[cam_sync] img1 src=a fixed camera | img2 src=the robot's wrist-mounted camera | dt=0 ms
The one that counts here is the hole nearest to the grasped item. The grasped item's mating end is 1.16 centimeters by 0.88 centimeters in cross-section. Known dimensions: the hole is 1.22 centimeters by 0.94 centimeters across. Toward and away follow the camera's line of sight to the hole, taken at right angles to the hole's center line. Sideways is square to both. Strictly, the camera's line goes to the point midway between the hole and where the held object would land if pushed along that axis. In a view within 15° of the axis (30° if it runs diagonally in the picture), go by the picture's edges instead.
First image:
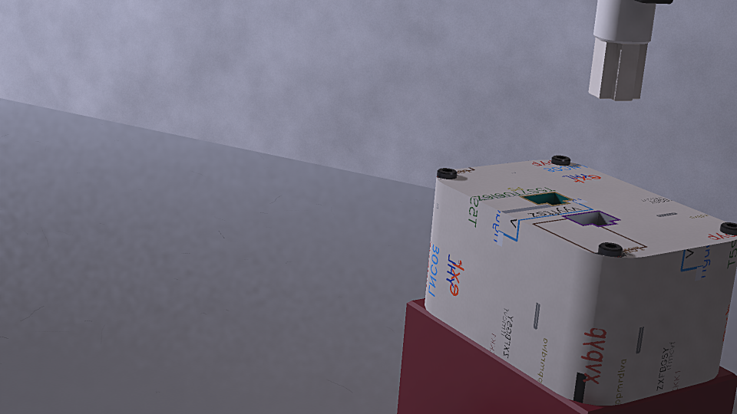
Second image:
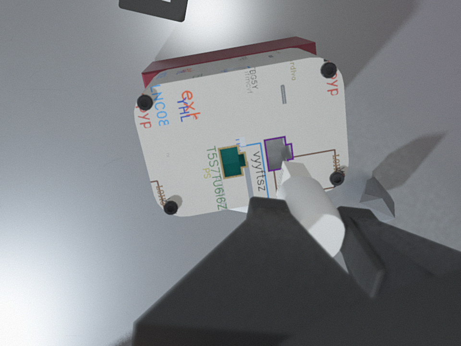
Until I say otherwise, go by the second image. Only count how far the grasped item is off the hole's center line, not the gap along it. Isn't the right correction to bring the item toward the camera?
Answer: No
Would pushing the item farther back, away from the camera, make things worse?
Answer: No
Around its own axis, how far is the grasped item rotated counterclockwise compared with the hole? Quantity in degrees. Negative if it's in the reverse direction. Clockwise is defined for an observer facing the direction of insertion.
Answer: -18
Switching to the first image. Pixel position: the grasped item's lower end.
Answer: (613, 96)
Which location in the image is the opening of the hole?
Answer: (591, 218)
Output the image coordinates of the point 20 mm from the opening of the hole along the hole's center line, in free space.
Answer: (600, 146)
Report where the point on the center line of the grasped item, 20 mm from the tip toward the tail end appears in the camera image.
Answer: (624, 20)
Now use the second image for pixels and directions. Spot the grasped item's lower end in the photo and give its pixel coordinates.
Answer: (289, 178)
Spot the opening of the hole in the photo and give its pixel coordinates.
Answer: (276, 154)
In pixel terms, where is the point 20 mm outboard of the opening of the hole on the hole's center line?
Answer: (285, 172)
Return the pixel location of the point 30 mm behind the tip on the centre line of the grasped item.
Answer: (311, 223)
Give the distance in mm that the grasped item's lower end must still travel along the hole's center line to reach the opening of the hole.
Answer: 33 mm
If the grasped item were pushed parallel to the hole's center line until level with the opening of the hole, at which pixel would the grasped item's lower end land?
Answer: (273, 147)
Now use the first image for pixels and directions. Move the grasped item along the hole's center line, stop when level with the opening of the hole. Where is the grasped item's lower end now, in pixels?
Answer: (597, 215)
